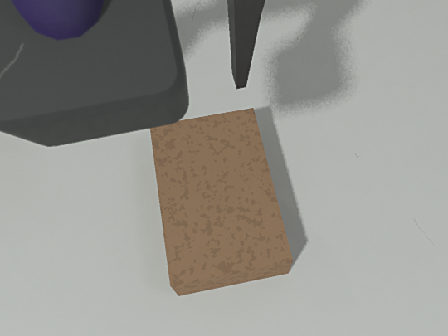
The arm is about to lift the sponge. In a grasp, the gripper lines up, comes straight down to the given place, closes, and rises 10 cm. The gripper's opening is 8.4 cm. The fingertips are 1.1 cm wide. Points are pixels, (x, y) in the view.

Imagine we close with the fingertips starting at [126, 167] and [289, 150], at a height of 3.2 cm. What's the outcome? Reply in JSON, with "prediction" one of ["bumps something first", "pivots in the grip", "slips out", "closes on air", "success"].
{"prediction": "closes on air"}
